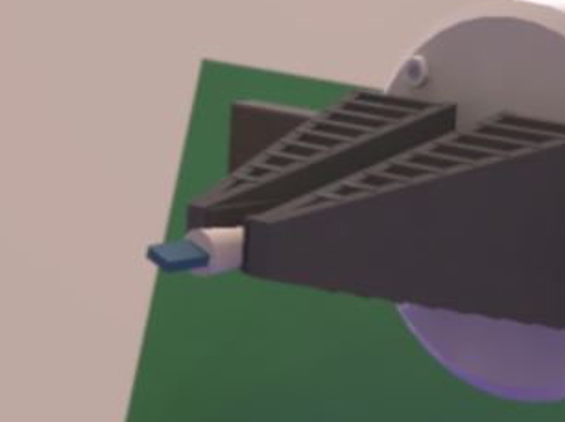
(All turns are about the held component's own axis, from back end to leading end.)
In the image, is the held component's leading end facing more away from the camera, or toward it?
toward

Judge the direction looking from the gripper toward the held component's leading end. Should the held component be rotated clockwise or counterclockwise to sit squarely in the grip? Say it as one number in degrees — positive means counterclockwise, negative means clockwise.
-18

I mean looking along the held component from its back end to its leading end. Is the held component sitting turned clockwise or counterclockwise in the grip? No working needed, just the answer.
counterclockwise

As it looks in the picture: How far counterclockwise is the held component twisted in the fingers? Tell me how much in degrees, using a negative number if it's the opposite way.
-18

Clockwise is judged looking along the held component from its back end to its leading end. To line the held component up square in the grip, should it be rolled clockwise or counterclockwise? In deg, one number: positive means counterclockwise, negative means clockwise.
-18
